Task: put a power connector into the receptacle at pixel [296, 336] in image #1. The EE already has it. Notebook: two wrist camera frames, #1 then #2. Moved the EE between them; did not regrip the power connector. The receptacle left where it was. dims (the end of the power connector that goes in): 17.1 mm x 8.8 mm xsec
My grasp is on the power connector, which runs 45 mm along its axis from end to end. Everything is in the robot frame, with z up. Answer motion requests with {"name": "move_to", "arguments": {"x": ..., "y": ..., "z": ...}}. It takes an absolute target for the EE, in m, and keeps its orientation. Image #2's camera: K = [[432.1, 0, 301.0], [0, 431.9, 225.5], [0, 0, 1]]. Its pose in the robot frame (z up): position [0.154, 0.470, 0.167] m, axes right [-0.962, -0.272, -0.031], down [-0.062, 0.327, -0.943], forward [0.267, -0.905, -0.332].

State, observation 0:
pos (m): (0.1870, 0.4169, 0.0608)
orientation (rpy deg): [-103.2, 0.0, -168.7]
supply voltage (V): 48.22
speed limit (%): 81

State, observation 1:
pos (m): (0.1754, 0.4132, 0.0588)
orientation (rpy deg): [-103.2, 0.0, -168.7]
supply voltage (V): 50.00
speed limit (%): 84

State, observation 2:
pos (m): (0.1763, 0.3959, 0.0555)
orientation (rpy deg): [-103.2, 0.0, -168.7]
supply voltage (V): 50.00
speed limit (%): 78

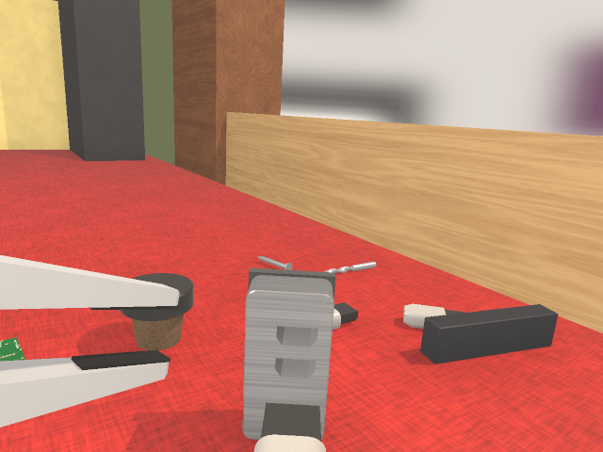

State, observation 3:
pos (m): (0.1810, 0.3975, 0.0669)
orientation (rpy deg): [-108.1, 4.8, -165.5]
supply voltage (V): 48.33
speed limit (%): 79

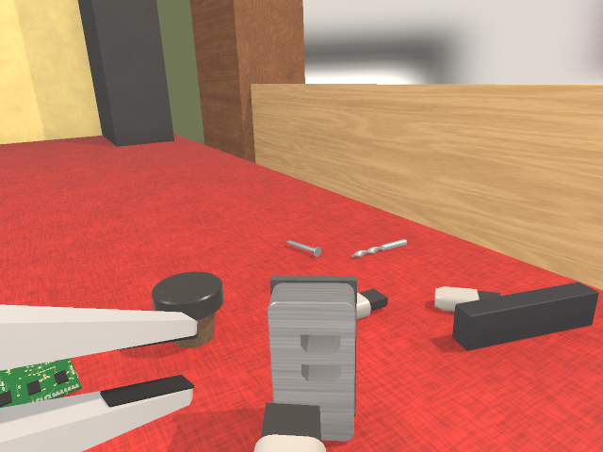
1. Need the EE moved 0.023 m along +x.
{"name": "move_to", "arguments": {"x": 0.2040, "y": 0.3975, "z": 0.0669}}
